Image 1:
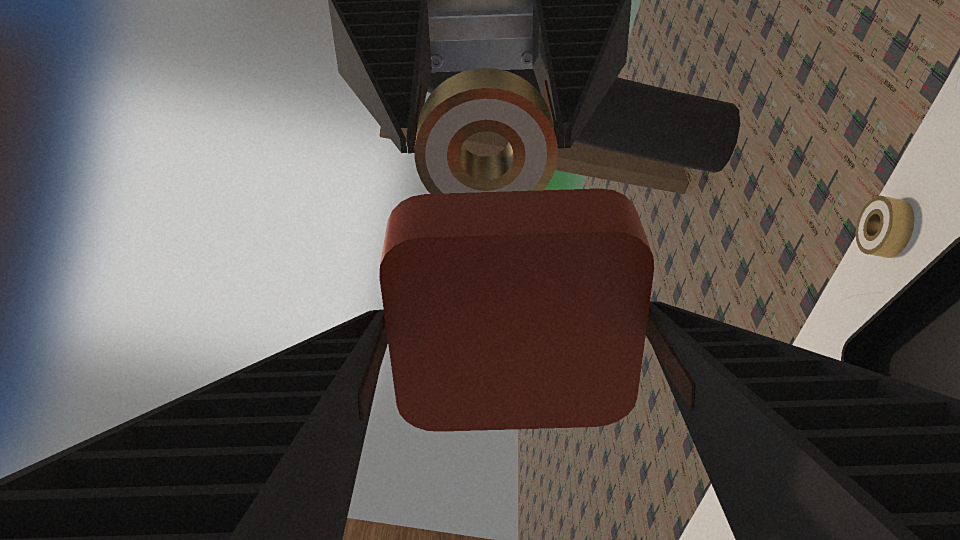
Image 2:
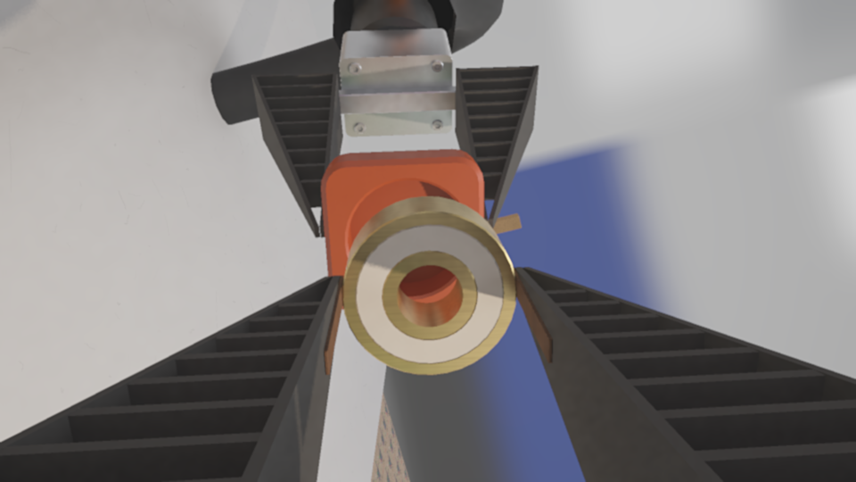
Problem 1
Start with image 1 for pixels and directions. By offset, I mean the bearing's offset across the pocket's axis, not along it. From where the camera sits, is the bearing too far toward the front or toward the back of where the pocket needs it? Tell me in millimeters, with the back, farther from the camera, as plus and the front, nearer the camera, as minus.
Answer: -6.4 mm

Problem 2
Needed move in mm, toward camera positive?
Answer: -6.4 mm

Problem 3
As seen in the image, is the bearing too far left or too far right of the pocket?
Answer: Too far left

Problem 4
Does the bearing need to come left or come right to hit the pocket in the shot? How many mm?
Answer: Right, 2.9 mm

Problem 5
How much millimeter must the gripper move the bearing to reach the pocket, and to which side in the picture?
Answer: 2.9 mm to the right
